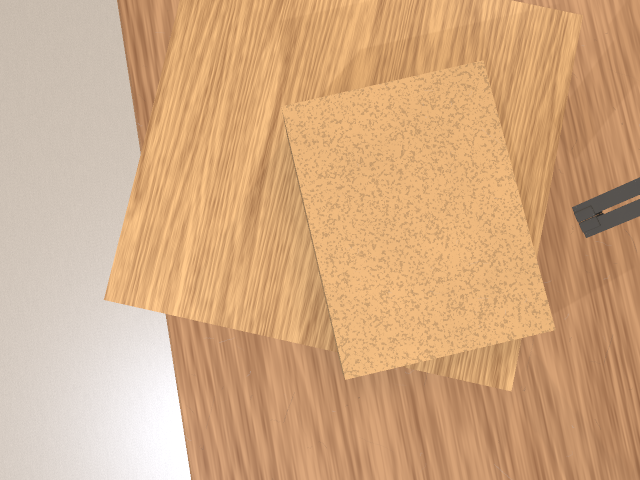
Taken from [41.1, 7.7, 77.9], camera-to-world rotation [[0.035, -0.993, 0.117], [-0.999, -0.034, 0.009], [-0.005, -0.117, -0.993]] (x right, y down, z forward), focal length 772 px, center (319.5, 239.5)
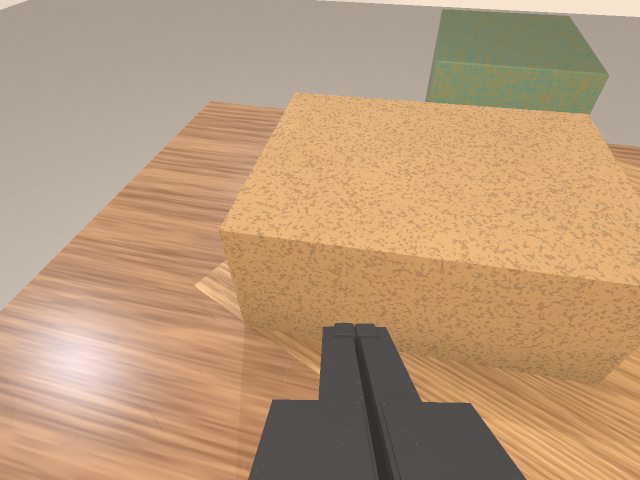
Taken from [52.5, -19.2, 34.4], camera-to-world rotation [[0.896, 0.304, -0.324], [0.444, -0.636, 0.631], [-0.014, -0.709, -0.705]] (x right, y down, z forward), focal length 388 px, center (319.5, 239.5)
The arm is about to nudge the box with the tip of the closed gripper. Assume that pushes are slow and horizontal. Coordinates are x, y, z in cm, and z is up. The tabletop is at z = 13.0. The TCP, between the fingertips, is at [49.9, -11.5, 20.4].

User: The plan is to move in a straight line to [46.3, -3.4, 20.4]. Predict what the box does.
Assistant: It slides, and turns clockwise by about 15° (seen from above).

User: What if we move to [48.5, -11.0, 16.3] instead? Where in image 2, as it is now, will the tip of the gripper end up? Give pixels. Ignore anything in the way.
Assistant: [327, 369]

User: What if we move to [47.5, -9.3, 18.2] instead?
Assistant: [323, 314]

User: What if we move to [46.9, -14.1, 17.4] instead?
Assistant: [264, 401]
